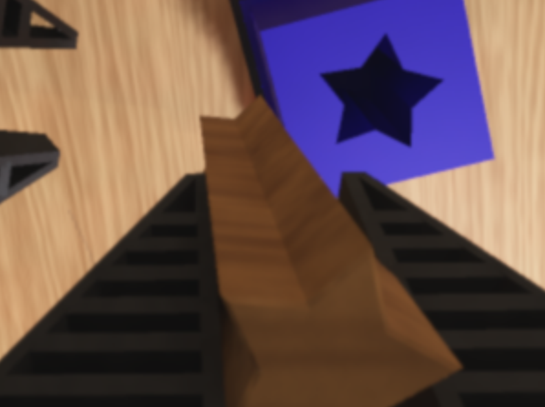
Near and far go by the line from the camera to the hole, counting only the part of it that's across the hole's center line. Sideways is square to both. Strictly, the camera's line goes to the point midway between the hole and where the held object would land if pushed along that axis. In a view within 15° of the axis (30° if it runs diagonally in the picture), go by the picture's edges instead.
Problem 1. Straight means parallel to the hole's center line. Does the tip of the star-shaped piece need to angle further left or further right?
Further right

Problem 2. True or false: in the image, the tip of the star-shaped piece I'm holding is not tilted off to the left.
False

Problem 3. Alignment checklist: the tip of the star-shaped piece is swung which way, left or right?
left

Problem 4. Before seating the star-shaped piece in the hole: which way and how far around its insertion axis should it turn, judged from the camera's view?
counterclockwise 14.8°

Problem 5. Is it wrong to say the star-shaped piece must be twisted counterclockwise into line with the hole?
No

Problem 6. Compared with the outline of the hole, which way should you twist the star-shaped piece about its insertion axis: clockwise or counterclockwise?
Twist it counterclockwise.

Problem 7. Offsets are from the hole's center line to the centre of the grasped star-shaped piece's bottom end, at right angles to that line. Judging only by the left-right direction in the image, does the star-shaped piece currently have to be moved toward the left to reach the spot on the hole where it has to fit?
No

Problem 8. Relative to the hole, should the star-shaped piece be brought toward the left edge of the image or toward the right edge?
It should be brought toward the right edge.

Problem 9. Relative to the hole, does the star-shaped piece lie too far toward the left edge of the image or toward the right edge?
It lies too far toward the left edge.

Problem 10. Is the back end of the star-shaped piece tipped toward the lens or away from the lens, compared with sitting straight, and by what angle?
Toward the lens, 5.4°
